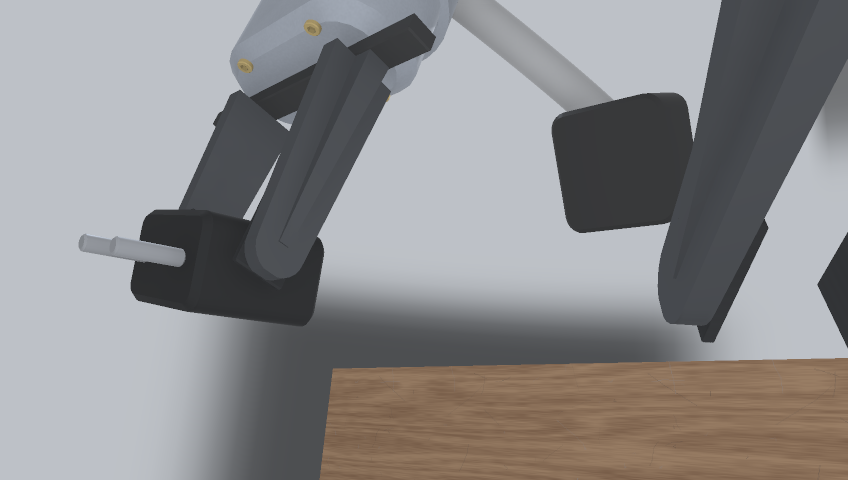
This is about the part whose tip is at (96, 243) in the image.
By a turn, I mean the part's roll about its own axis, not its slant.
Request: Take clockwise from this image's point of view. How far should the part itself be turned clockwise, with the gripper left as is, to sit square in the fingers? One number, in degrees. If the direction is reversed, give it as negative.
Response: -11

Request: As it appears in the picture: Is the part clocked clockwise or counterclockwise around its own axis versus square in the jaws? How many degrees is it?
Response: 11° clockwise

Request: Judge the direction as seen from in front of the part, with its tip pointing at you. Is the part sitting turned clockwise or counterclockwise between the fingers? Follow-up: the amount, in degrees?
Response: 11° clockwise
